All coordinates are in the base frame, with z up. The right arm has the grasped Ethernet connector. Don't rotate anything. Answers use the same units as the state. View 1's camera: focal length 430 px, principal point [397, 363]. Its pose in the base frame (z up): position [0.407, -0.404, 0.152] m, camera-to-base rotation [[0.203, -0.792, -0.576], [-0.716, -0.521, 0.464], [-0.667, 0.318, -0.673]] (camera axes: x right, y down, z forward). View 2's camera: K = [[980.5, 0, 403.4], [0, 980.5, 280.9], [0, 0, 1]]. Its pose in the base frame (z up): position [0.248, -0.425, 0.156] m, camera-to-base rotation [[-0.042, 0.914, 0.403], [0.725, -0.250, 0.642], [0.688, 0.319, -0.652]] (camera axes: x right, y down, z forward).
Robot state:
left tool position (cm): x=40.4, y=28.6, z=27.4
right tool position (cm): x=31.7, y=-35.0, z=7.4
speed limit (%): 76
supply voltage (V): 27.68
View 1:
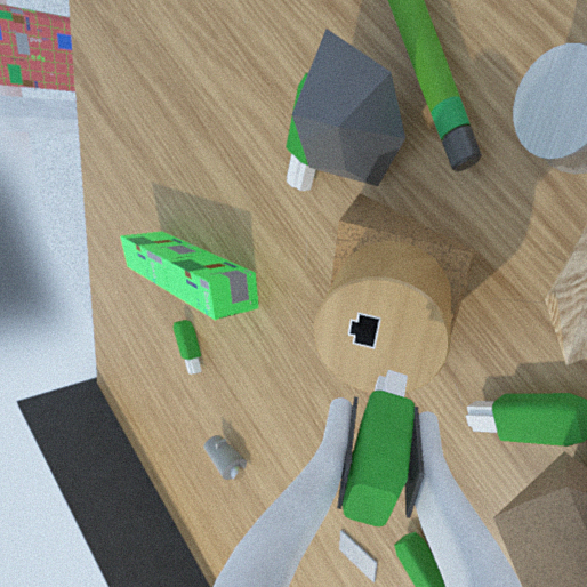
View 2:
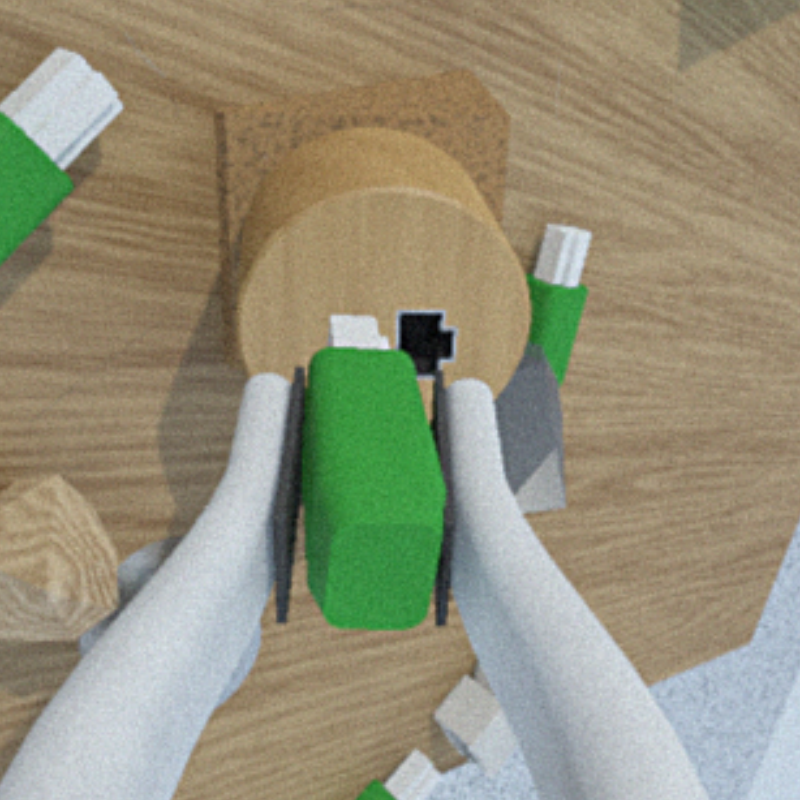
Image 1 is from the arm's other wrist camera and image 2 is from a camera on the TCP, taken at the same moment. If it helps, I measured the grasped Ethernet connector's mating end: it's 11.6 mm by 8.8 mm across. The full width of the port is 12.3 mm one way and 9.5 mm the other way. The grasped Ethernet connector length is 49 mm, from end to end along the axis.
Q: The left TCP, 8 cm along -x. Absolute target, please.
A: x=32.4, y=28.6, z=27.4
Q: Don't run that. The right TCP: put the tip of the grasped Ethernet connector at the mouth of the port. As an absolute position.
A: x=32.5, y=-32.9, z=6.9
